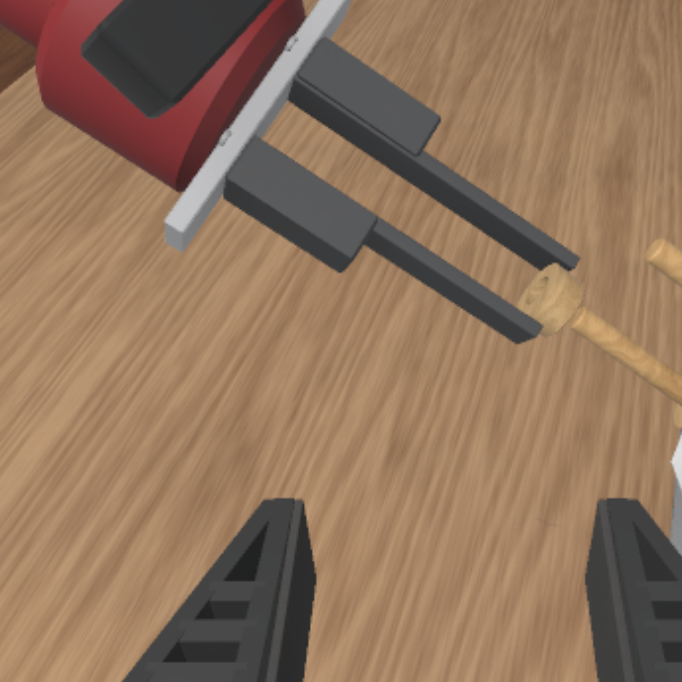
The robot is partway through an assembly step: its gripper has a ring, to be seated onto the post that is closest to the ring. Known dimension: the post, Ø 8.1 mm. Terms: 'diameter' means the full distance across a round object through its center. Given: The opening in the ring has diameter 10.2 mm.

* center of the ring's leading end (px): [563, 310]
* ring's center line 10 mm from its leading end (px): [538, 291]
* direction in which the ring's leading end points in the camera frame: [0.79, 0.55, 0.27]
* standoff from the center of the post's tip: 4.4 mm
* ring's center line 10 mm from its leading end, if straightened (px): [537, 291]
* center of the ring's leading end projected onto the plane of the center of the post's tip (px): [574, 317]
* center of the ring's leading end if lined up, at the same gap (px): [564, 308]
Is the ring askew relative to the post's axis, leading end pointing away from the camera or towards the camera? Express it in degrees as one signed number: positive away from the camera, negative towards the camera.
3.0
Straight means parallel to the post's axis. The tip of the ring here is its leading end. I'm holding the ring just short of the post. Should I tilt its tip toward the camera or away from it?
Toward the camera.
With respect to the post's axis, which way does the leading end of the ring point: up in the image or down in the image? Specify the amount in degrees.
1.5° down
